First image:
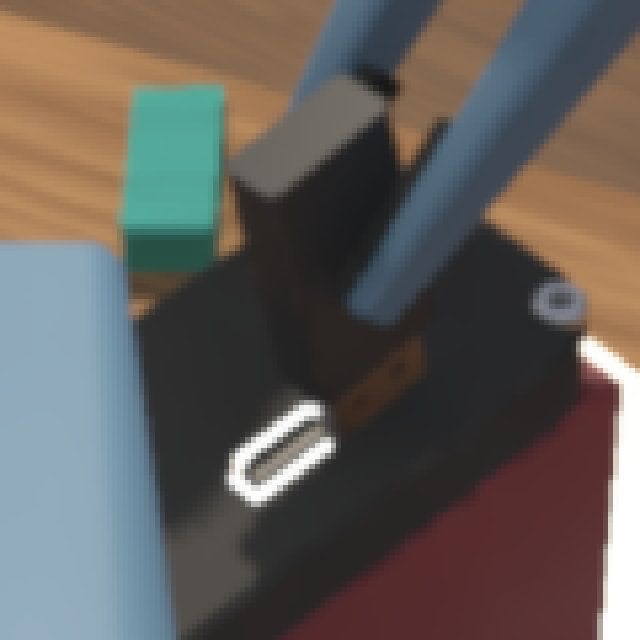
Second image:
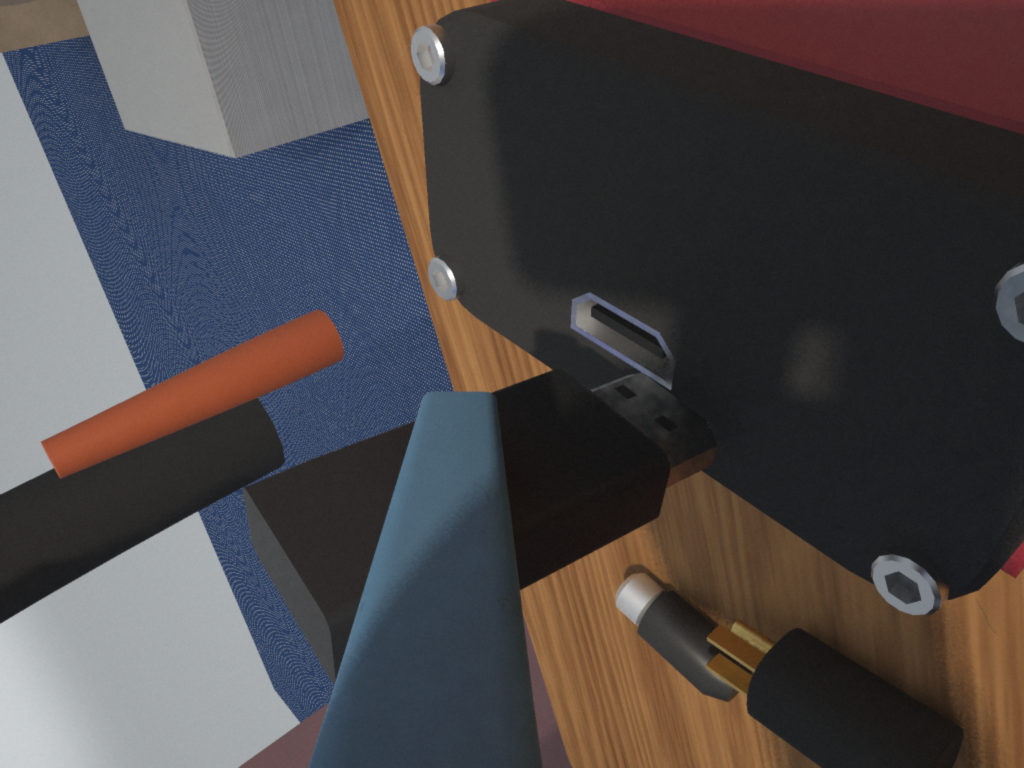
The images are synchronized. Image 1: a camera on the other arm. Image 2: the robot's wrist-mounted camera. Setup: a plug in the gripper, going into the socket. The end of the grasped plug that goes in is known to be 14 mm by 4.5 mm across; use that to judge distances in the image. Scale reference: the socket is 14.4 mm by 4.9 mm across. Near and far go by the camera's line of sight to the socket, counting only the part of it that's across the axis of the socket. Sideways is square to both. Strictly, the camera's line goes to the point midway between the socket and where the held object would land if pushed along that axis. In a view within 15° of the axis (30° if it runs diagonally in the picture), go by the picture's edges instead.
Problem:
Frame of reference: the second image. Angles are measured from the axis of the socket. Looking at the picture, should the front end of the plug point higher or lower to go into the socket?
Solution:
higher

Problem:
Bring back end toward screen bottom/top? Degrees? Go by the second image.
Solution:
Toward screen bottom, 7.8°

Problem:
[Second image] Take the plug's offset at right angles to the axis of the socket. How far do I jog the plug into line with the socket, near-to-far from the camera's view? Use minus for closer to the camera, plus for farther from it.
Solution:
+3.9 mm

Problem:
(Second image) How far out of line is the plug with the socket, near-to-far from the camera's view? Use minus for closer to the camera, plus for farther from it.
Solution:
-3.9 mm

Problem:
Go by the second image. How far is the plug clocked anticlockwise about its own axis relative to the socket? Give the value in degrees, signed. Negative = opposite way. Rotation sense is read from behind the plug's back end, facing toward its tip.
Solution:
0.0
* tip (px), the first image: (370, 399)
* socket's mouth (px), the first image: (288, 448)
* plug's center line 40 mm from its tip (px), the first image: (312, 159)
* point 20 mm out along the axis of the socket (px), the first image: (280, 334)
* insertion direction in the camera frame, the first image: [0.07, 0.63, 0.78]
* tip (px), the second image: (670, 411)
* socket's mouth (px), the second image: (621, 334)
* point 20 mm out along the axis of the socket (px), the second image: (487, 410)
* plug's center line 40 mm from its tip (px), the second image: (328, 562)
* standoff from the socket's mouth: 3.0 mm
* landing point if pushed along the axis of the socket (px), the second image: (688, 399)
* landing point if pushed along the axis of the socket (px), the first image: (371, 415)

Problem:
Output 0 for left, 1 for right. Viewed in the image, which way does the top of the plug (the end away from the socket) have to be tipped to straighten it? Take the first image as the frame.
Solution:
1

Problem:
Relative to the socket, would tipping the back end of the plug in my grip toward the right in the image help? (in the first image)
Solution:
Yes

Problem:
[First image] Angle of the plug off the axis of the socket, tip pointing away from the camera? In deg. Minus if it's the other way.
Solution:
0.2
